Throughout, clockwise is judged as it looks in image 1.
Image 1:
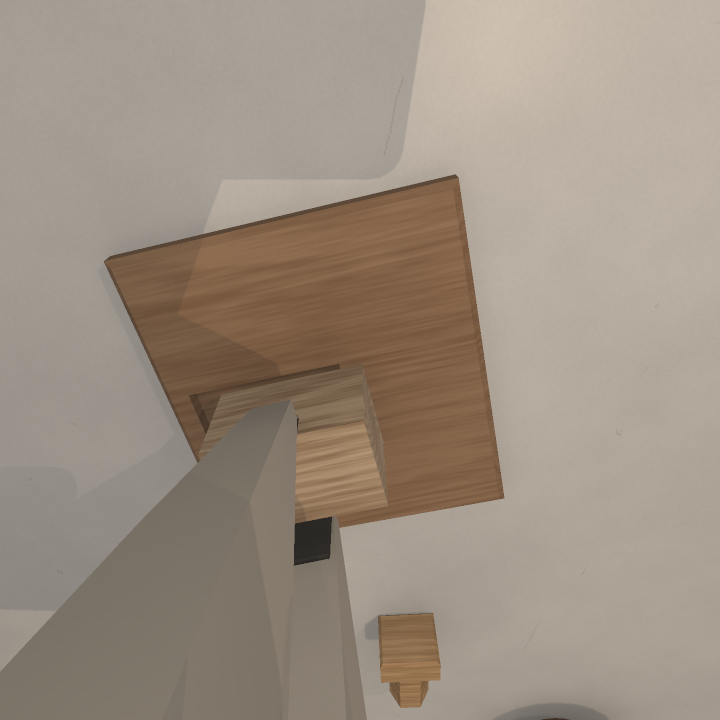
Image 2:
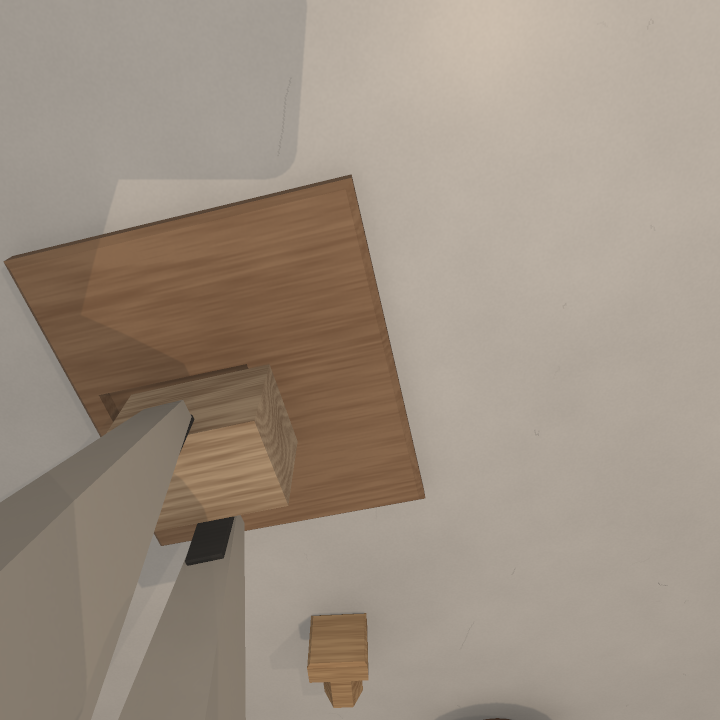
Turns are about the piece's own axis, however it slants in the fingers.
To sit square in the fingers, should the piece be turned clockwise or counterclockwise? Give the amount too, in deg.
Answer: 2° counterclockwise
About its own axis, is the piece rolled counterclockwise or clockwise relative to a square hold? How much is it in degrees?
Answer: 2° clockwise
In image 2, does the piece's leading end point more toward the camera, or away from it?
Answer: Away
